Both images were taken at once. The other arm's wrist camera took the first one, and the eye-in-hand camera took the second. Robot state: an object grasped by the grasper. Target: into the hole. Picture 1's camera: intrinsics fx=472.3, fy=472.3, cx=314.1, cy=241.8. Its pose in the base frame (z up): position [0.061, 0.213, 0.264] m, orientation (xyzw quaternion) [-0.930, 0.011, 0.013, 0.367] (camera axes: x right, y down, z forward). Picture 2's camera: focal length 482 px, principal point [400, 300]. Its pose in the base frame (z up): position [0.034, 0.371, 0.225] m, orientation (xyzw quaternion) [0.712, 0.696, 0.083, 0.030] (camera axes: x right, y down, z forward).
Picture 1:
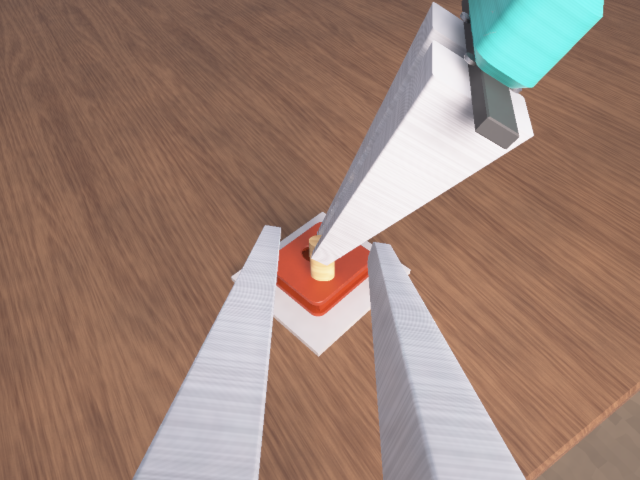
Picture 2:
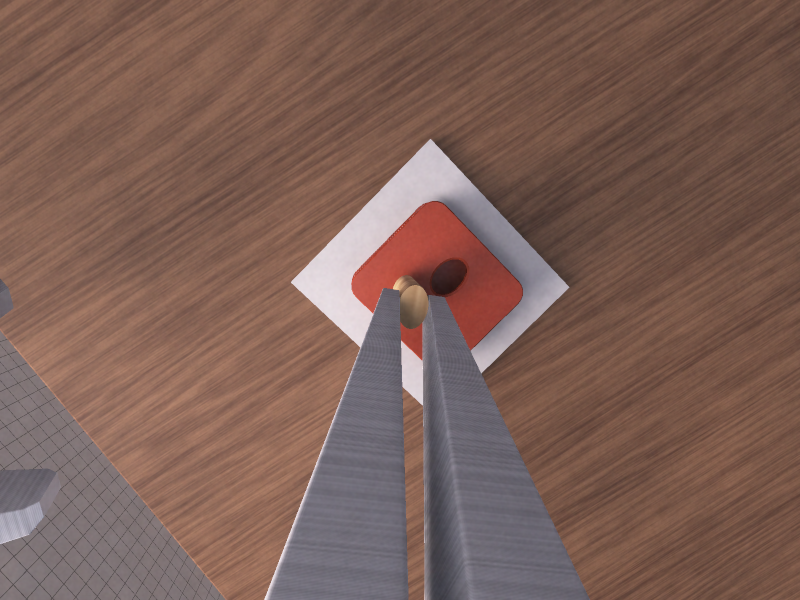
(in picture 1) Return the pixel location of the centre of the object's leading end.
[322, 274]

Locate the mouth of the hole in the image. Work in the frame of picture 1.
[312, 253]

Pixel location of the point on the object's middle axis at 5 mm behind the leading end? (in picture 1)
[322, 269]

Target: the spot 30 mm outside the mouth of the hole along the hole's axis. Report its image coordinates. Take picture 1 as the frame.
[310, 218]

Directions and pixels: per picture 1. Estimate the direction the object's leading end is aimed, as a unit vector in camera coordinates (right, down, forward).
[0.03, 0.69, 0.72]

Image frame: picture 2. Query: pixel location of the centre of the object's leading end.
[404, 293]

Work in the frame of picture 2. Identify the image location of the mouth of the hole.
[449, 277]

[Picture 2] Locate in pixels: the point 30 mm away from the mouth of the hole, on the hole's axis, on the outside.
[467, 288]

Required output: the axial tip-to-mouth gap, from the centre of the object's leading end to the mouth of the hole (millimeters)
0

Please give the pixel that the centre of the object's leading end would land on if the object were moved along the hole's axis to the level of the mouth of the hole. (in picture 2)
[404, 293]

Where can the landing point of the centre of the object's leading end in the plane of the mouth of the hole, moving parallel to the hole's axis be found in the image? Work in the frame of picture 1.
[322, 275]

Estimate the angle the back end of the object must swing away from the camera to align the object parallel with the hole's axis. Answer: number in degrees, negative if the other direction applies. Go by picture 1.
-0.5

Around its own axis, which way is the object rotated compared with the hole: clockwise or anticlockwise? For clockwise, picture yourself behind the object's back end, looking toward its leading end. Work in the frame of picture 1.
anticlockwise

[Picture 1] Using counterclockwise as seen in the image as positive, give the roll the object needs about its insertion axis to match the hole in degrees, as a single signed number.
-35.4

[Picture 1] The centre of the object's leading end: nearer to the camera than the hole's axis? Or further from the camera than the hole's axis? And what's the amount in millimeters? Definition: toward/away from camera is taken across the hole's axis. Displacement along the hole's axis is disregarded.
17 mm nearer

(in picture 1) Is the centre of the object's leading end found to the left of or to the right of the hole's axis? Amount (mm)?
5 mm right
